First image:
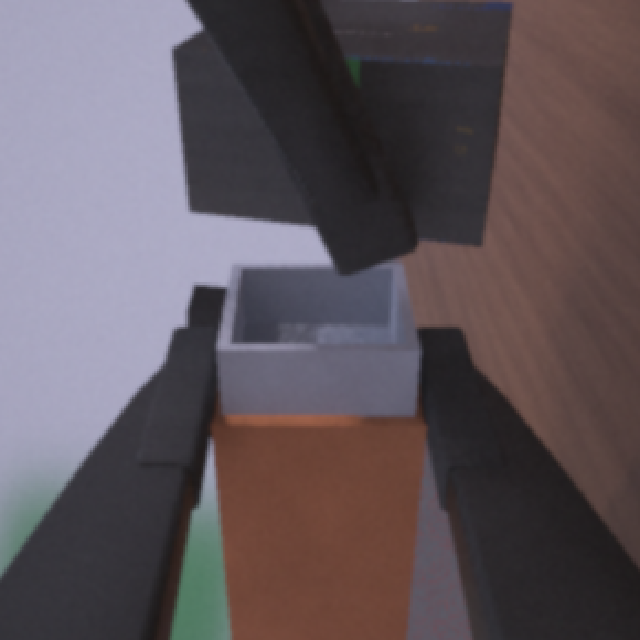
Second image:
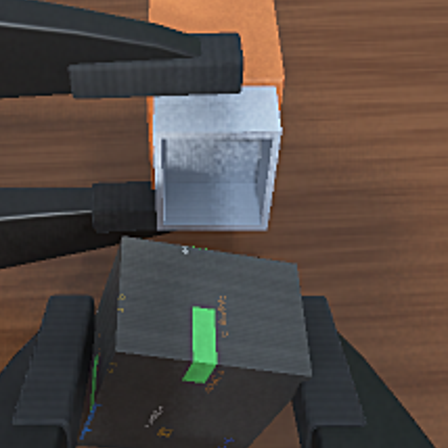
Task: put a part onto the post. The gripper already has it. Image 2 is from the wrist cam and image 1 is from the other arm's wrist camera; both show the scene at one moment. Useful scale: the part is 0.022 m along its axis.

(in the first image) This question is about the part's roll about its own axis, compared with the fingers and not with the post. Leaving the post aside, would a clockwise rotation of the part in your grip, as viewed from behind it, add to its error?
Yes
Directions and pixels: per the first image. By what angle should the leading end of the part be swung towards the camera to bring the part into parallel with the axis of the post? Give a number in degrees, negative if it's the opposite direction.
0
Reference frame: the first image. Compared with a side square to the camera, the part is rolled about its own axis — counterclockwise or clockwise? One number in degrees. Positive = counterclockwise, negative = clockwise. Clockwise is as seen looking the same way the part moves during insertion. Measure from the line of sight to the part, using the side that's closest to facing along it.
-12
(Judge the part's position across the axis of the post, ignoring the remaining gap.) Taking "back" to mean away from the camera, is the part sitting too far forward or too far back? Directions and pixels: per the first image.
too far forward
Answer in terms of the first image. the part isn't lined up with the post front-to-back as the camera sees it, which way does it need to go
back, away from the camera
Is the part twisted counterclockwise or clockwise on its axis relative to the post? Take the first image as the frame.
clockwise
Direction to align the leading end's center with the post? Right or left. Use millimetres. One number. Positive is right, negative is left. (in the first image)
-5.4
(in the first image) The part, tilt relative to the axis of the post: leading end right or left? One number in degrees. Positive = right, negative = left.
+1
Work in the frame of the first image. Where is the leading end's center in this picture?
(354, 178)
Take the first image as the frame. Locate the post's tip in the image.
(317, 303)
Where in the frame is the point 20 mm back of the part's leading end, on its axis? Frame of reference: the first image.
(356, 37)
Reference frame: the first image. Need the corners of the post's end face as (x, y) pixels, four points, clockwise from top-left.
(231, 264), (402, 263), (420, 350), (216, 350)
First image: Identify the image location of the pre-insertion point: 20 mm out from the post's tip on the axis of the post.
(317, 195)
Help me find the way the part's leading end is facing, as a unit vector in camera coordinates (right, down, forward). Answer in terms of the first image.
[0.03, 0.88, 0.47]
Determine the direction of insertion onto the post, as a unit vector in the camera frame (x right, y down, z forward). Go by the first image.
[0.02, 0.88, 0.48]
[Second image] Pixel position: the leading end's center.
(182, 305)
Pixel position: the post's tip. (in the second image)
(214, 185)
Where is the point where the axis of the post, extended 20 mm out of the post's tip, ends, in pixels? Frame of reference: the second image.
(217, 263)
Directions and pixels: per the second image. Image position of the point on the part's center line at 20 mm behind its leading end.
(183, 404)
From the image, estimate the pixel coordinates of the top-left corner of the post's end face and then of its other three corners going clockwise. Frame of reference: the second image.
(152, 132), (281, 131), (266, 230), (157, 230)
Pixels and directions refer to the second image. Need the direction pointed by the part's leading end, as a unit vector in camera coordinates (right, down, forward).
[0.00, -0.76, 0.65]
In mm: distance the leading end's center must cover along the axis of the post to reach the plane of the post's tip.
26.1 mm
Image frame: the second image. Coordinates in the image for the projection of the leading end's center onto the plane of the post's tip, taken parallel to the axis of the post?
(182, 201)
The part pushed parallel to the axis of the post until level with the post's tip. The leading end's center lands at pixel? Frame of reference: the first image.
(350, 327)
